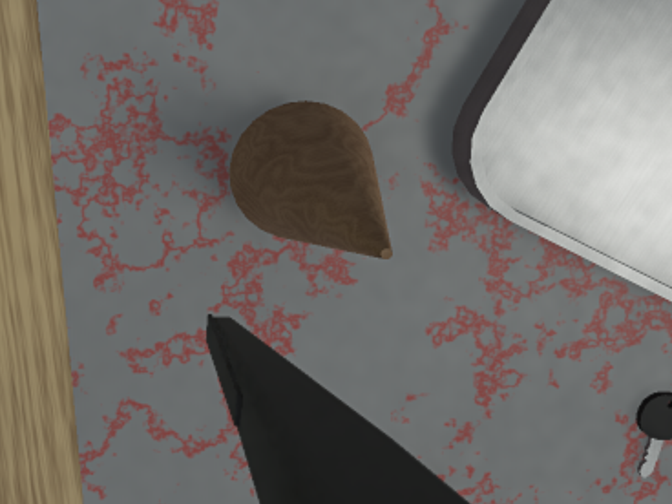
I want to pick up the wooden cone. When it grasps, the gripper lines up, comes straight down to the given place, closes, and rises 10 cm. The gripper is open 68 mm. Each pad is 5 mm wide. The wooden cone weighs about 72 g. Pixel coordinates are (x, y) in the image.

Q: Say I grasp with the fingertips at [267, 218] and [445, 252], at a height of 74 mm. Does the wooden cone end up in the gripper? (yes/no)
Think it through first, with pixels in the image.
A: Way in: clear.
The fingers overlap it by 21 mm from their tips.
Width at the pads: 17 mm
Once gripped, the pads press on it about 20° from head-on.
Weight: about 72 g
Center of mass: [319, 188], 2 mm horizontally from the middle of where it's gripped
The pads can hold that.
Answer: yes
